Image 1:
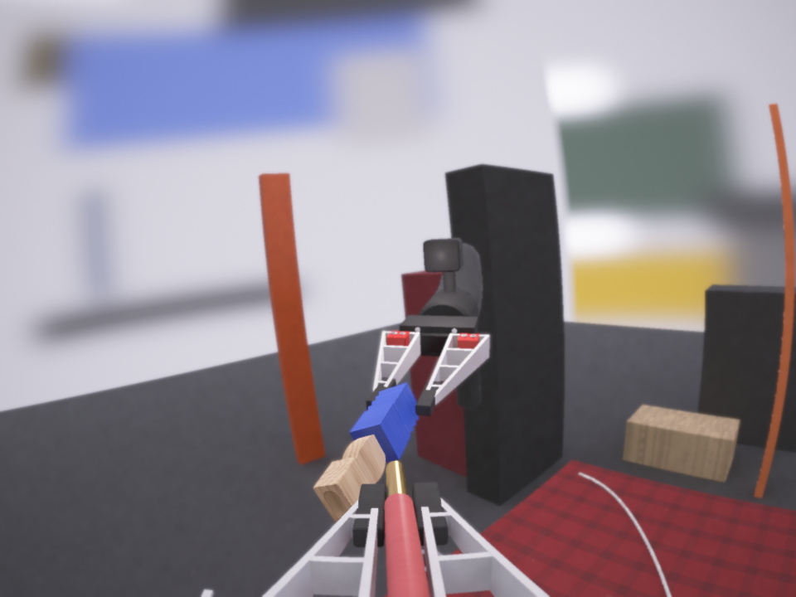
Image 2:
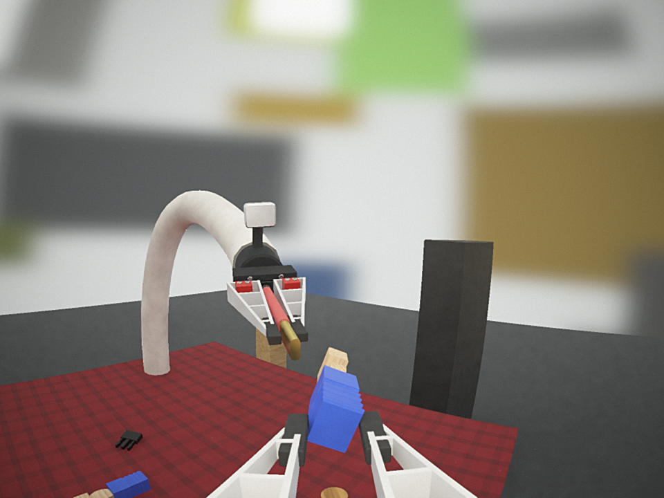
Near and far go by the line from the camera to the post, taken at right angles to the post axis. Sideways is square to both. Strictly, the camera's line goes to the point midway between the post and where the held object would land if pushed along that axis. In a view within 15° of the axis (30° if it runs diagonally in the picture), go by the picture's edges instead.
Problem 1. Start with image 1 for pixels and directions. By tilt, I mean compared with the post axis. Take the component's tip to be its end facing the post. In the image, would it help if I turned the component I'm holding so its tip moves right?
Yes

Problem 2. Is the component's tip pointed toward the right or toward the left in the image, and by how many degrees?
Toward the left, 17°

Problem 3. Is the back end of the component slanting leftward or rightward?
It slants rightward.

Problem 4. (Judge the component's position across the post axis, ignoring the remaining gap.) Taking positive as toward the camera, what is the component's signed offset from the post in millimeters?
-18 mm

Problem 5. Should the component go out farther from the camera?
No

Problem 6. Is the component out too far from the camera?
Yes

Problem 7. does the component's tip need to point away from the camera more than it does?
no

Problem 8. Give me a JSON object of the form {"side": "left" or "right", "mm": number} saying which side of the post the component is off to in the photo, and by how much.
{"side": "left", "mm": 25}

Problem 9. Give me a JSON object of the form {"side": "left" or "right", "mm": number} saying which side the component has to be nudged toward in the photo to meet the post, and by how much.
{"side": "right", "mm": 25}
